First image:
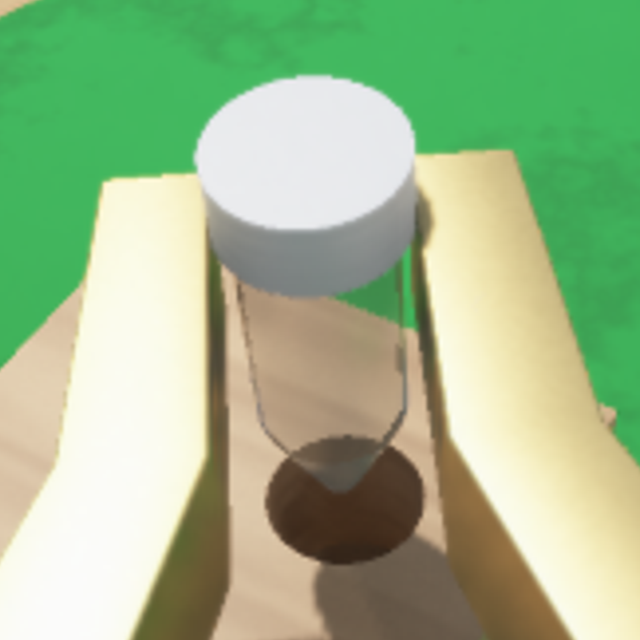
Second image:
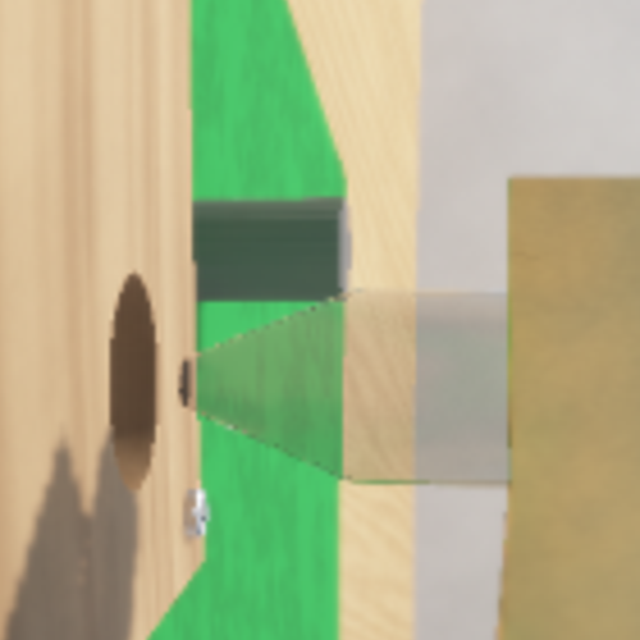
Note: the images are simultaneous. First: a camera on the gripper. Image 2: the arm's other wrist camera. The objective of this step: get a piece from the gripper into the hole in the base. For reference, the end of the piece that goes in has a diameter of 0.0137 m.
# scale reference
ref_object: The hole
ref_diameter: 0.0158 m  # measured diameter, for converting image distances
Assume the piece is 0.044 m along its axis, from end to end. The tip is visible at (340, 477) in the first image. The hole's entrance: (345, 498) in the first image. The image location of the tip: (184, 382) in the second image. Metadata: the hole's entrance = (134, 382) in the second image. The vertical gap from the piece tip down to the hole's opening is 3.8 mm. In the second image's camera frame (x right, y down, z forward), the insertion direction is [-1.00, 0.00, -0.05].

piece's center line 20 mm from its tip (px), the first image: (326, 348)
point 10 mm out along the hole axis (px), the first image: (340, 435)
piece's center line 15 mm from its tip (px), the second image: (390, 387)
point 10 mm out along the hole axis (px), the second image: (270, 382)
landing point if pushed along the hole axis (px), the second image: (133, 382)
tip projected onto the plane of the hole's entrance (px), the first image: (342, 500)
